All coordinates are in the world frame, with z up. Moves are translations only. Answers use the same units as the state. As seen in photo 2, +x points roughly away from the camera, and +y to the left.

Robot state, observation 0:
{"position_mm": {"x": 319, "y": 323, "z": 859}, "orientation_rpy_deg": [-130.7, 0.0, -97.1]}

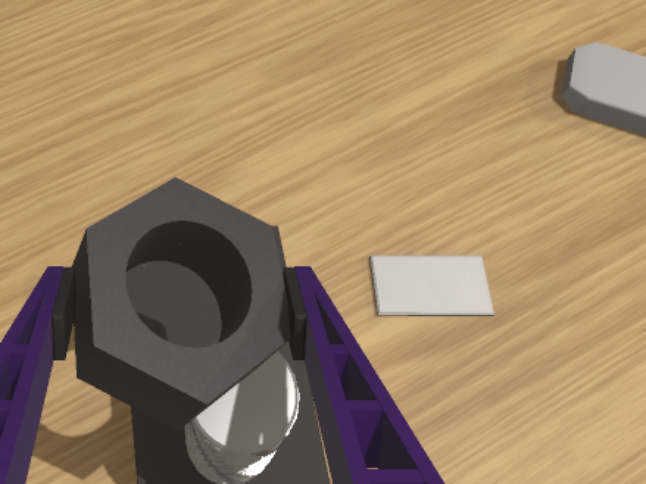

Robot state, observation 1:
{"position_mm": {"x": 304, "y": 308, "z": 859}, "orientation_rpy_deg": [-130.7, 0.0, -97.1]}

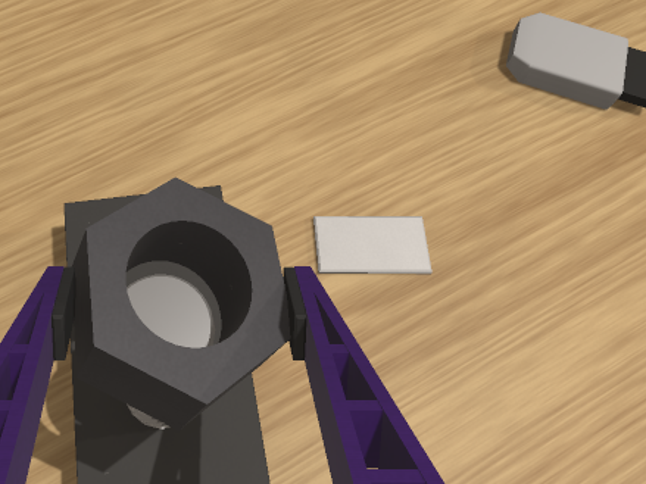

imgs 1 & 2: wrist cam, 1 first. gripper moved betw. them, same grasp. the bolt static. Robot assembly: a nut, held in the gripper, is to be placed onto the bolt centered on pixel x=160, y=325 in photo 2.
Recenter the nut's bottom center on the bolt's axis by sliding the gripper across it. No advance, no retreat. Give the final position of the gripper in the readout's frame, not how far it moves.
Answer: {"x": 304, "y": 309, "z": 859}

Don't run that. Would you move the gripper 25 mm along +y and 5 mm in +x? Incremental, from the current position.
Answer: {"x": 5, "y": 25, "z": 0}
